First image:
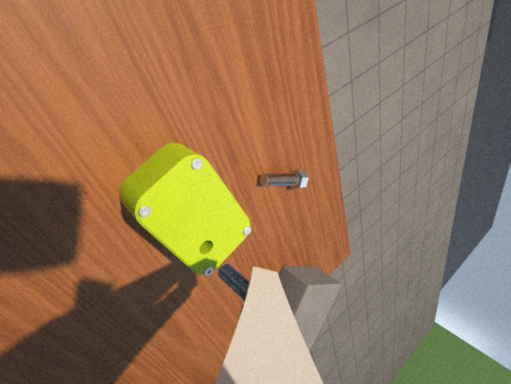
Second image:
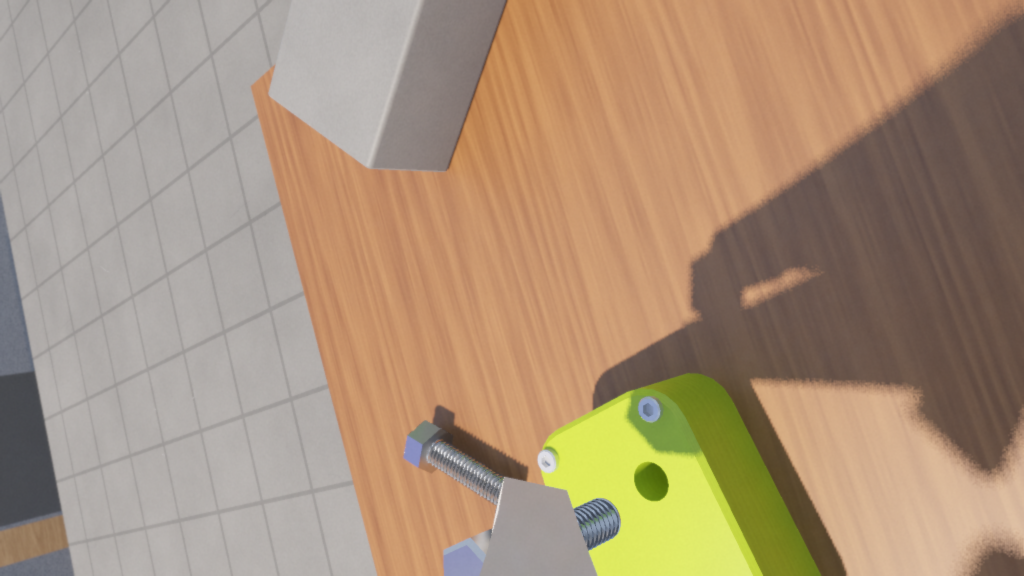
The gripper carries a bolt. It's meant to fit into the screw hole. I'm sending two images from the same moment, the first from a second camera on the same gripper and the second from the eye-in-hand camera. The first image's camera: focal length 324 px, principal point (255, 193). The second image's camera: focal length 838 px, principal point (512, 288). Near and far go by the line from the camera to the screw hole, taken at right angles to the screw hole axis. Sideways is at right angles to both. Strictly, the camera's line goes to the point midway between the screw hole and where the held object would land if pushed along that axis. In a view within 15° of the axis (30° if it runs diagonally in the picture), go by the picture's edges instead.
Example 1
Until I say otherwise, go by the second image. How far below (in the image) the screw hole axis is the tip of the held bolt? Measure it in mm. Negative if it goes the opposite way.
2
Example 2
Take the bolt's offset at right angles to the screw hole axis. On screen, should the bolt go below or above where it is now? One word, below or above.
above
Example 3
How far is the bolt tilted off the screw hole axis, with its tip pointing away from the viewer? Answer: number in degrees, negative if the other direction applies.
-2
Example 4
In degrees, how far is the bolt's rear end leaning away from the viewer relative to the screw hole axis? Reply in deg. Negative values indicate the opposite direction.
2
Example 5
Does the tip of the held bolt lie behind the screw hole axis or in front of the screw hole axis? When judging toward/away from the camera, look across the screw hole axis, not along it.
in front
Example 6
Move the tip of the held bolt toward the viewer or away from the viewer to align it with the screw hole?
away
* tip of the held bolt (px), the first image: (223, 270)
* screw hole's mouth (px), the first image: (206, 247)
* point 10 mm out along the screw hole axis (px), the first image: (216, 256)
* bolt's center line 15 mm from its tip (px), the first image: (243, 287)
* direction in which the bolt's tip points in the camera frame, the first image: [-0.64, -0.35, 0.68]
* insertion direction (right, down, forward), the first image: [-0.62, -0.37, 0.70]
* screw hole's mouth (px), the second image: (651, 481)
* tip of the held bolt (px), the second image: (604, 517)
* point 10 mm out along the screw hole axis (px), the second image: (625, 494)
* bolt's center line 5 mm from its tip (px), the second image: (588, 525)
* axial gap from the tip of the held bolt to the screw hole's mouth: 22 mm
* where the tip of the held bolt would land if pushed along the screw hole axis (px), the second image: (663, 488)
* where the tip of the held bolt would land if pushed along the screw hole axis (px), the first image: (201, 248)
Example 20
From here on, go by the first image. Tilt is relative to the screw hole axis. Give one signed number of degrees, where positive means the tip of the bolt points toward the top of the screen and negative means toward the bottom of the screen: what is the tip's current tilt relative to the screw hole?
-2
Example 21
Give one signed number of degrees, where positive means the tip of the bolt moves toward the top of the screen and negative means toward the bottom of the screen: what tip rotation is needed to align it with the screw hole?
2
